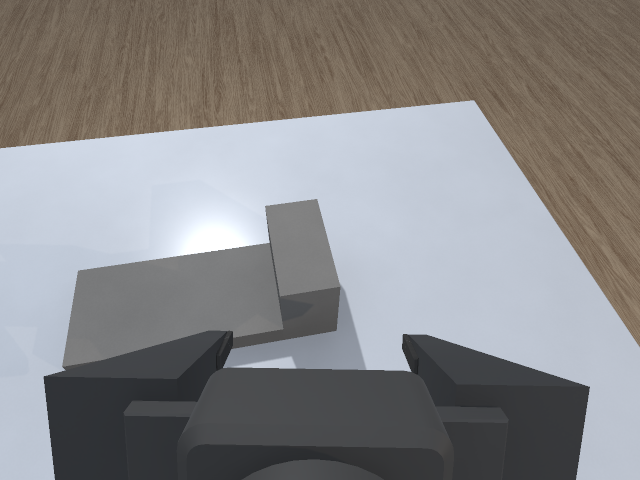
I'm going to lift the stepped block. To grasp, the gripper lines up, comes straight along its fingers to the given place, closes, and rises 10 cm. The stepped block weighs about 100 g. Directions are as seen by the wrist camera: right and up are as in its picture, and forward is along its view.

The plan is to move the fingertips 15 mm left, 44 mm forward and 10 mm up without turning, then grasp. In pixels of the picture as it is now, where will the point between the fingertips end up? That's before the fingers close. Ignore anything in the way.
(287, 297)

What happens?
It's held firmly, and lifts cleanly.
